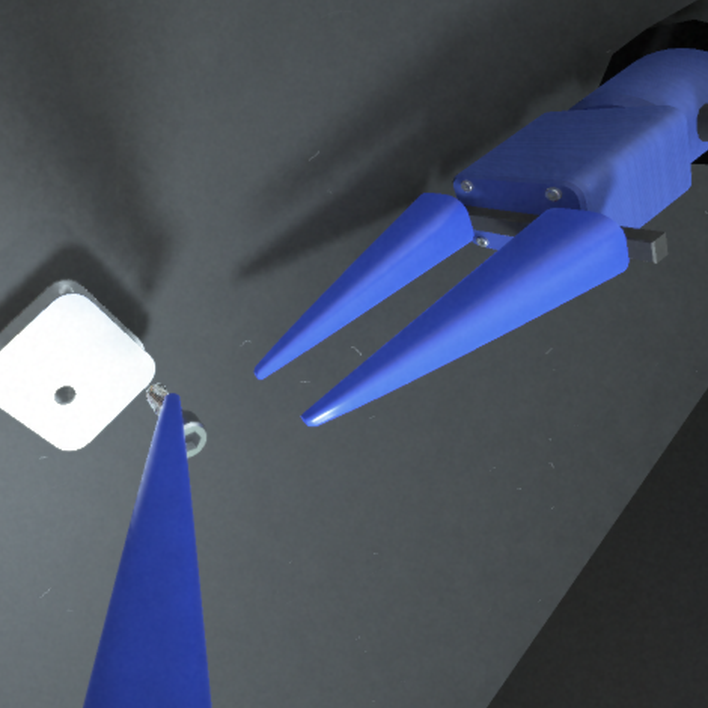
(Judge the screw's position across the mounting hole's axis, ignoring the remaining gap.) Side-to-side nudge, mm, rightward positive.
-29.8 mm
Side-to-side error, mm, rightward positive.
29.8 mm
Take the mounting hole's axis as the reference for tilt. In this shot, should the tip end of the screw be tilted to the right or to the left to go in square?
It should be tilted to the right.
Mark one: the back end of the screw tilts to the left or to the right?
right
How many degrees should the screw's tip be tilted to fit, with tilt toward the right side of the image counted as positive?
3°
